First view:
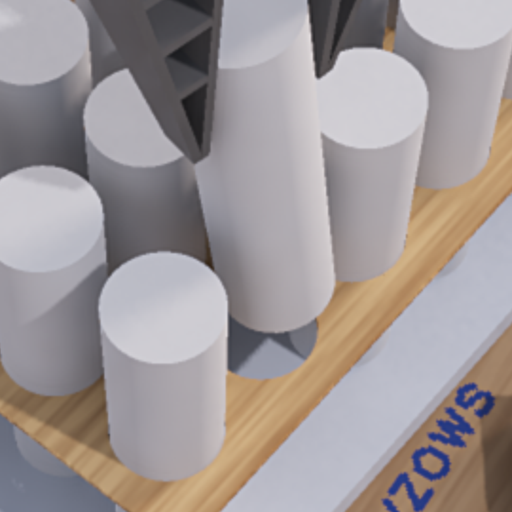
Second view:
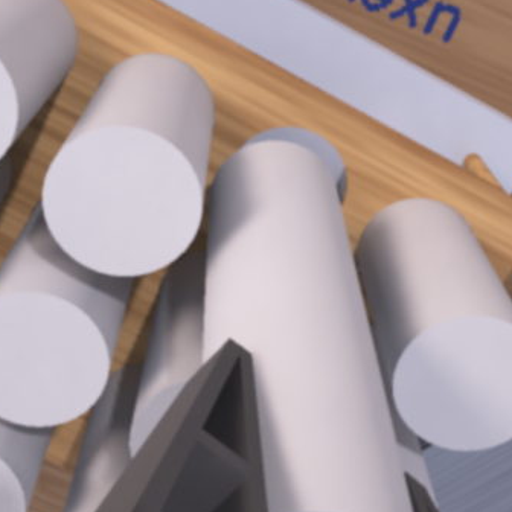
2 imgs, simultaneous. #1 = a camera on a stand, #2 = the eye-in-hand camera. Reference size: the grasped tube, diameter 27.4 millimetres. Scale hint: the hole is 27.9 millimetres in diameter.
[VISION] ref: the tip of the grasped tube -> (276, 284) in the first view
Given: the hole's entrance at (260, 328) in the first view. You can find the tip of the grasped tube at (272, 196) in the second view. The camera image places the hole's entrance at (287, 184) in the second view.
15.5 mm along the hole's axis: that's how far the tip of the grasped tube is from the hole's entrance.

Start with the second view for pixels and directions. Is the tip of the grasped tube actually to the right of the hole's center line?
no

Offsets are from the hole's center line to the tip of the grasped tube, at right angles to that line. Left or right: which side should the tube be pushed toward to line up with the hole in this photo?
right

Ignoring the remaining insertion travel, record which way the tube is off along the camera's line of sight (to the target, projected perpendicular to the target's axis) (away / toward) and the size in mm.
Toward, 3 mm

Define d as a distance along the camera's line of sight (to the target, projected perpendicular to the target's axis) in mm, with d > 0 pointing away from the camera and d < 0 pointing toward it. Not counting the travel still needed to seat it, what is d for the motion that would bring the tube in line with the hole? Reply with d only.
3

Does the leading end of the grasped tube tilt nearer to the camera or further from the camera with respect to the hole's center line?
nearer

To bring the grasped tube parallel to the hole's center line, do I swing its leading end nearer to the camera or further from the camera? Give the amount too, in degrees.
6° further

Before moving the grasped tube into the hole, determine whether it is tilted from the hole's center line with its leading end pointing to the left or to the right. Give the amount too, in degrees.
1° left

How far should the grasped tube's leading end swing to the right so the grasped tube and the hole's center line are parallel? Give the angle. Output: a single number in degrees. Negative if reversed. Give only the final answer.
1
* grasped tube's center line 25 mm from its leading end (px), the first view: (268, 226)
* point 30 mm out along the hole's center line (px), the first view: (263, 263)
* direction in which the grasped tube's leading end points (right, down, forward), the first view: [0.15, 0.45, 0.88]
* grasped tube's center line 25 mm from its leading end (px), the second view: (278, 257)
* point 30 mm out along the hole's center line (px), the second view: (293, 236)
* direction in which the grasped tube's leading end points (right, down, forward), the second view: [0.02, -0.38, 0.92]
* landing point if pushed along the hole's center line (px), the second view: (271, 172)
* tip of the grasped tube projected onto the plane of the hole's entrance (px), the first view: (274, 317)
